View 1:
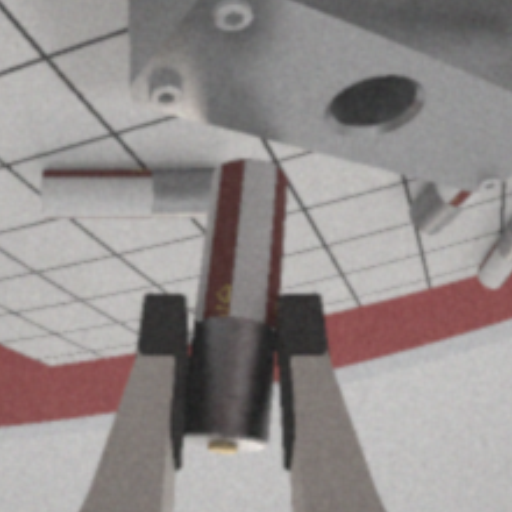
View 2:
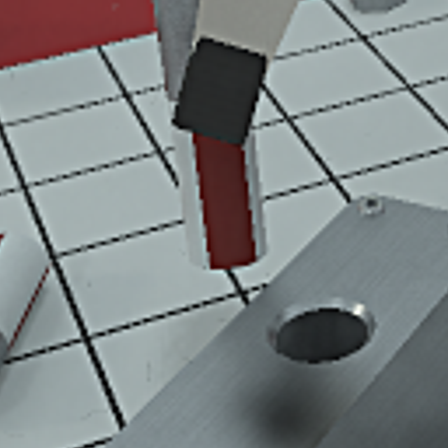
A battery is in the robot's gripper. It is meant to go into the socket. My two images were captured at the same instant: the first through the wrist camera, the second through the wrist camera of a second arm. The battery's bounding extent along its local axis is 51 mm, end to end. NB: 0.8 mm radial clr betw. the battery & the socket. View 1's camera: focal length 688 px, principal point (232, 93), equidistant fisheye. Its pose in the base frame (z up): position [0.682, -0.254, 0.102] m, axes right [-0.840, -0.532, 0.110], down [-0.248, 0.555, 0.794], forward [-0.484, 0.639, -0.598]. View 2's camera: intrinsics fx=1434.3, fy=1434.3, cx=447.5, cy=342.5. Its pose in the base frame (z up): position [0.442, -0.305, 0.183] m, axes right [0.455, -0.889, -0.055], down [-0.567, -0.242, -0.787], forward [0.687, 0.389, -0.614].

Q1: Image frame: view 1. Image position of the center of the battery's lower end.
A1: (250, 177)
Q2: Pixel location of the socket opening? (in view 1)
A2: (375, 108)
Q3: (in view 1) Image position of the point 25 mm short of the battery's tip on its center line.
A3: (238, 301)
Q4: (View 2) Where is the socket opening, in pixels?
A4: (321, 329)
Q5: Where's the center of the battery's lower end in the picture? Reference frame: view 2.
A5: (228, 256)
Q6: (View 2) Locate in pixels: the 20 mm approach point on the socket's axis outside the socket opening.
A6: (308, 231)
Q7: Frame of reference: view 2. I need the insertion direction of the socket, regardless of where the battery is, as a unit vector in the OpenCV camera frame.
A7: [0.05, 0.79, 0.61]
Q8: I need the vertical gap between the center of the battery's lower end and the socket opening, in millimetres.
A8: 2.1
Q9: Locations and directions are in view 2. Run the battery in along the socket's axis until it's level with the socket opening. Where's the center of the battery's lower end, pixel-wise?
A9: (230, 265)
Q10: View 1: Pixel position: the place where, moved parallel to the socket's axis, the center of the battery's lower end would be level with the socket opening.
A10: (249, 168)
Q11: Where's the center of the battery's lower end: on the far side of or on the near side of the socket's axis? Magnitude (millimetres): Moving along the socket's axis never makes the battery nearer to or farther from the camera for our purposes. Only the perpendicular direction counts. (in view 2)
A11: 23.5 mm to the far side
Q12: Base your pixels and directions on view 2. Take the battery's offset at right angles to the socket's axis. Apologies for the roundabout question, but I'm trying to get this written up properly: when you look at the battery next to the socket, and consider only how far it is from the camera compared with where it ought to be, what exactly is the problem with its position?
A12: It's too far from the camera
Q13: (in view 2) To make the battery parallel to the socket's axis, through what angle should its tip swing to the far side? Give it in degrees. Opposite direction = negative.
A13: 11.7
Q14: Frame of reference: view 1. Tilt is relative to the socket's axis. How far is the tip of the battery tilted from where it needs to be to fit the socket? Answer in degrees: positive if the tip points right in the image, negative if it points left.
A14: +11.4°
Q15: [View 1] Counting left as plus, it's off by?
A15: 24.9 mm
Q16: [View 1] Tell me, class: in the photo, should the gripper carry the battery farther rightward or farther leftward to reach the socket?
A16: It should carry it farther rightward.
